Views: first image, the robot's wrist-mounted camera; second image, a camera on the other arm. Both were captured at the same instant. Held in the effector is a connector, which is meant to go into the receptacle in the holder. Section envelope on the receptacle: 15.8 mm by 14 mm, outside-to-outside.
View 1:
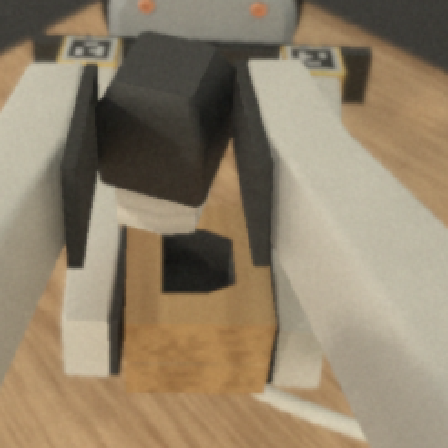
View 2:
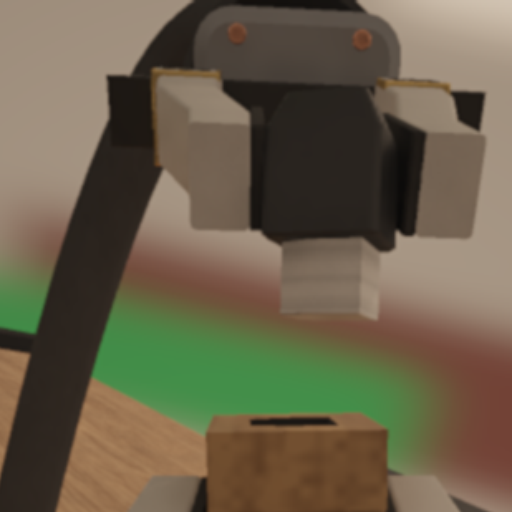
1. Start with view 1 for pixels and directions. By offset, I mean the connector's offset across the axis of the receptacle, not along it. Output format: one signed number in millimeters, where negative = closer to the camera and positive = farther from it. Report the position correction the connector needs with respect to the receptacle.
0.7
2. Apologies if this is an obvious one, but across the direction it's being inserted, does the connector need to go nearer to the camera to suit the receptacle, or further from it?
further
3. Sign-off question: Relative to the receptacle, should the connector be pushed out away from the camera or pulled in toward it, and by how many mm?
Out away from the camera, 0.7 mm
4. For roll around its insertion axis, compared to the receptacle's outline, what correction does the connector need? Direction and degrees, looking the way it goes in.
Counterclockwise 20°
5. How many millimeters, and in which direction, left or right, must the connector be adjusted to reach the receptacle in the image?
6.2 mm, right
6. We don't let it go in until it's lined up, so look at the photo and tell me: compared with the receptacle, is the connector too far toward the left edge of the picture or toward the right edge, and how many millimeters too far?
Toward the left edge, 6.2 mm
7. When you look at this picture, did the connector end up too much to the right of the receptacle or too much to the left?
left
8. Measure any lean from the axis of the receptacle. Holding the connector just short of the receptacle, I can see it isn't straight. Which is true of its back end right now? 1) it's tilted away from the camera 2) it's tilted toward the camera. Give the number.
2
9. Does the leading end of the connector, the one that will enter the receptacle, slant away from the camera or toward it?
away
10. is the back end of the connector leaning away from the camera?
no
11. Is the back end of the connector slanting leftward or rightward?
It slants leftward.
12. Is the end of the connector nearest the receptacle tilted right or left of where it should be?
right
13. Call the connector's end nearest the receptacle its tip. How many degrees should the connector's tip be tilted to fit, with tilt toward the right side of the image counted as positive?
-2°
